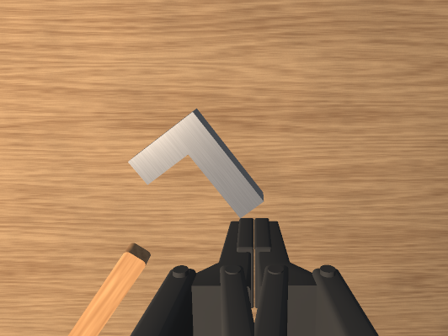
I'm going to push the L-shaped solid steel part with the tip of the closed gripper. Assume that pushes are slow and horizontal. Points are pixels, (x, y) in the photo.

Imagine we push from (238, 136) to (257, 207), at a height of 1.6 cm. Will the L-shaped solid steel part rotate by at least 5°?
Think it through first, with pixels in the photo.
In the photo, it goes mostly down.
The center of mass is at (200, 160).
The push's line passes right of the center of mass.
Pushing down, right of the center of mass, turns it clockwise.
Answer: Yes.
